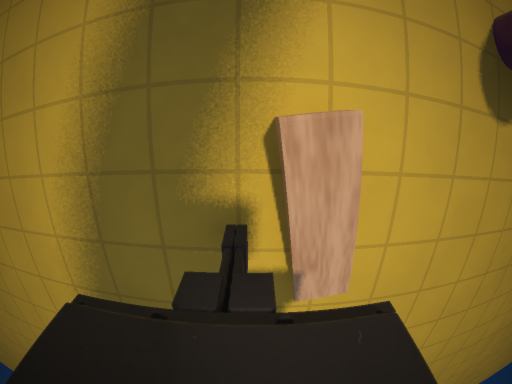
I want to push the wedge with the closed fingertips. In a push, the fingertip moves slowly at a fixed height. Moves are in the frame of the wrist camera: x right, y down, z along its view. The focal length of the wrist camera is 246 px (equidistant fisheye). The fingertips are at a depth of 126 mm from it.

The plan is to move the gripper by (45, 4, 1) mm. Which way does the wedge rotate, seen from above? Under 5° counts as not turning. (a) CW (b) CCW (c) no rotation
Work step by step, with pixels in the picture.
The push goes from (237, 242) to (321, 247).
In the picture, it goes mostly right.
The center of mass is at (321, 198).
The push's line passes below the center of mass.
Pushing right, below the center of mass, turns it counterclockwise.
Answer: b
